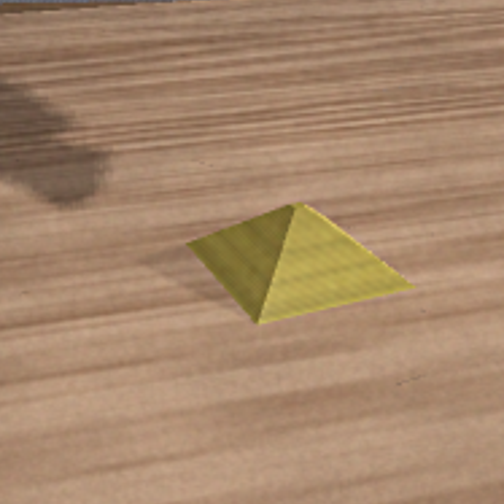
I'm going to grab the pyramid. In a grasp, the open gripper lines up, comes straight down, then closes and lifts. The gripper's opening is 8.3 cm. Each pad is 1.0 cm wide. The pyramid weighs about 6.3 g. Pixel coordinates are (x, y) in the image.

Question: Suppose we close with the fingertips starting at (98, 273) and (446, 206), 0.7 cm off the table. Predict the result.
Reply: It slips out of the fingers as they lift.
